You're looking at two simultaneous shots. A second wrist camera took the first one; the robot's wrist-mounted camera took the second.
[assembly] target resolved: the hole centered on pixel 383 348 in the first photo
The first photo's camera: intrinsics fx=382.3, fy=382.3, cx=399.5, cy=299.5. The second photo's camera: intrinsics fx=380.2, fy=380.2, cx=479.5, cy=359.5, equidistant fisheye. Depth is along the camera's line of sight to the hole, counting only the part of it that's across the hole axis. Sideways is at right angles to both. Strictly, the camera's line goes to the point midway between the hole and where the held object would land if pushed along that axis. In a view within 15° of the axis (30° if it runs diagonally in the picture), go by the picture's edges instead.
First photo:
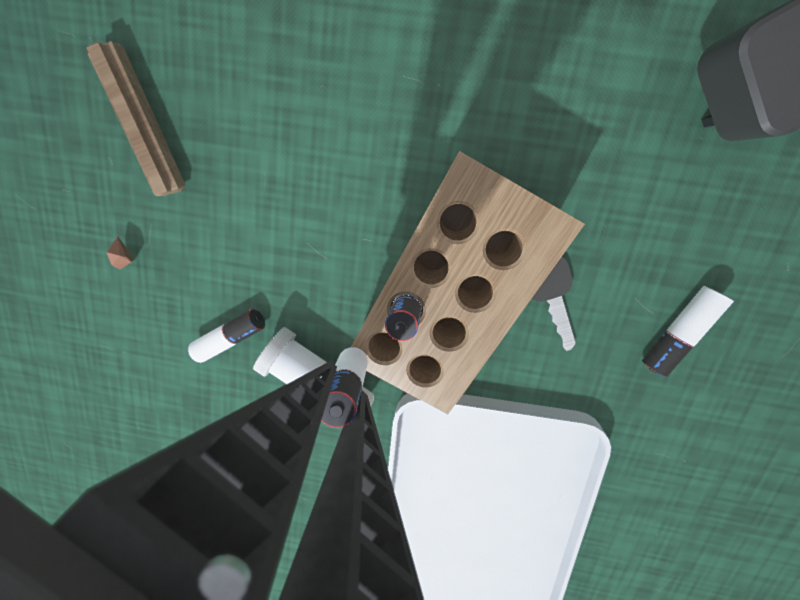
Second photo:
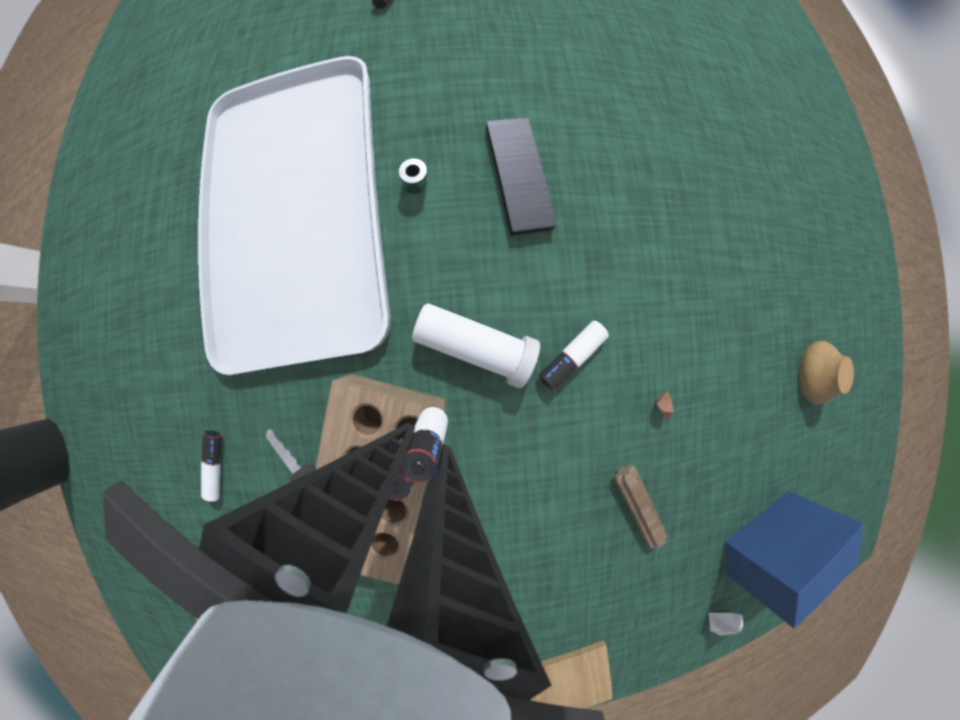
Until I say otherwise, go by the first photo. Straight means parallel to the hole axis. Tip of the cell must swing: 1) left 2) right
2

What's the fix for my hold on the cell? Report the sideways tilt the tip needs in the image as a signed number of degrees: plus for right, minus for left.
3.6°

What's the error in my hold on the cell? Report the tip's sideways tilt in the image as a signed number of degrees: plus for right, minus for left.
-3.6°

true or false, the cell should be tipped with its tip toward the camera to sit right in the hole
true

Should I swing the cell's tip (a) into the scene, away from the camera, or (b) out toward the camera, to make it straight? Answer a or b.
b

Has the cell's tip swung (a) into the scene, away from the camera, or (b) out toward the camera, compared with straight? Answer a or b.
a

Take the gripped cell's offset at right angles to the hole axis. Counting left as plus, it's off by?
11 mm

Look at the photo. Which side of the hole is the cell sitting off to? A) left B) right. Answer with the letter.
A

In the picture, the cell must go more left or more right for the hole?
More right

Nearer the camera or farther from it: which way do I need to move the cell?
Nearer the camera.
